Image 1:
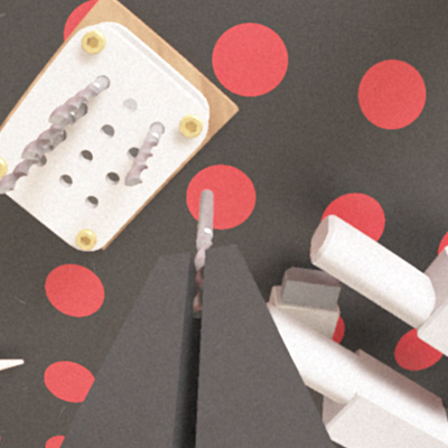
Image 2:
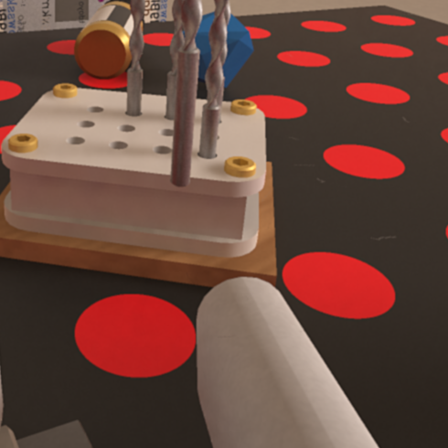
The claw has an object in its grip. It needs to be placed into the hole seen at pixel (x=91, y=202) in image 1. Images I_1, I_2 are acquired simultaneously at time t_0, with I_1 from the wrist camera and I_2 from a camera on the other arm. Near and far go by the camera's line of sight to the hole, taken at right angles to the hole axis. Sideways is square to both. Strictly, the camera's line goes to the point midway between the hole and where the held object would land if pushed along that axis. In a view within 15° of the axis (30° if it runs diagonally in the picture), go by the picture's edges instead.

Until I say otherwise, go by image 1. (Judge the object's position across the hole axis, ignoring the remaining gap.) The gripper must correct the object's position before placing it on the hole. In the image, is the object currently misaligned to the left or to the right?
To the right

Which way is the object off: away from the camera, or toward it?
toward
